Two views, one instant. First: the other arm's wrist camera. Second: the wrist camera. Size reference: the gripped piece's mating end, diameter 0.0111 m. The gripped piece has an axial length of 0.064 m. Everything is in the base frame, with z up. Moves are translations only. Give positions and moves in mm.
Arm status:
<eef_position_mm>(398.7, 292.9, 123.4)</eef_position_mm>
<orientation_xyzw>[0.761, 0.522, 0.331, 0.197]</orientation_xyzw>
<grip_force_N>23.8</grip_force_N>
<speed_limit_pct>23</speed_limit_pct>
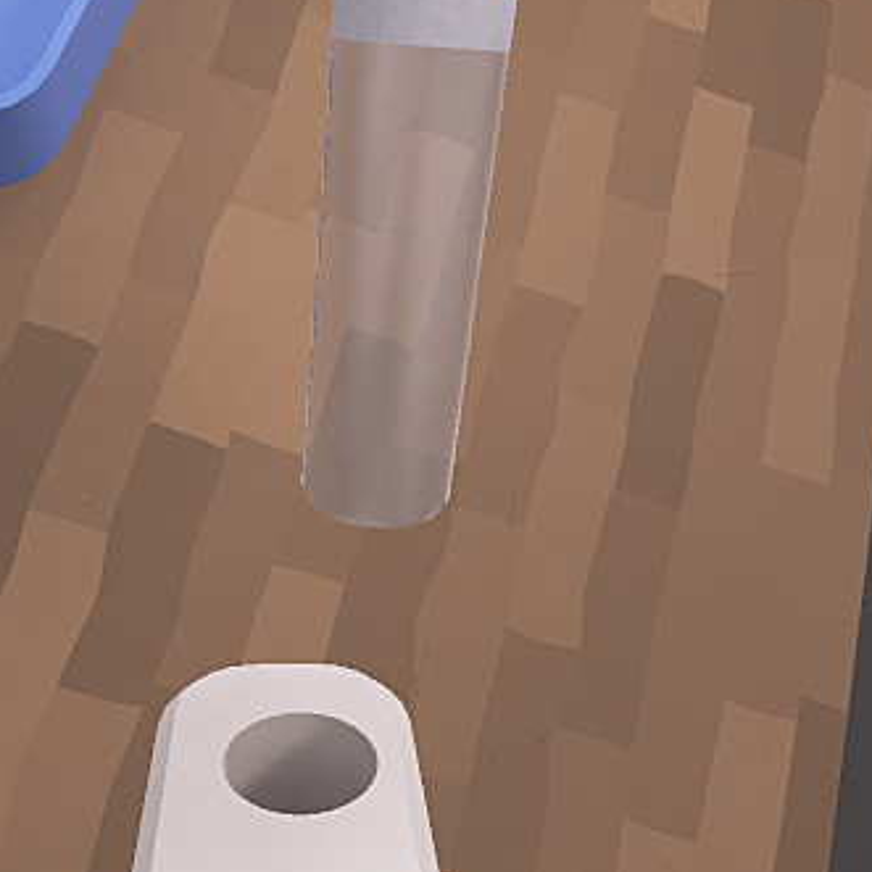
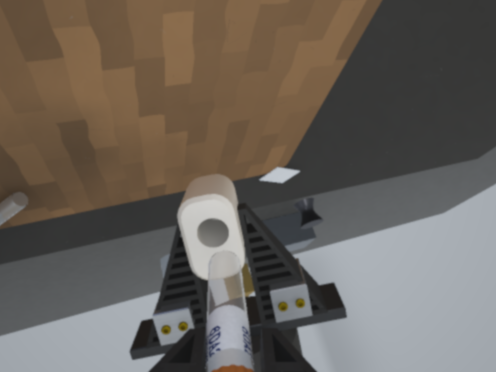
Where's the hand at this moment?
(398.7, 292.9, 123.4)
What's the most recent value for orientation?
[0.761, 0.522, 0.331, 0.197]
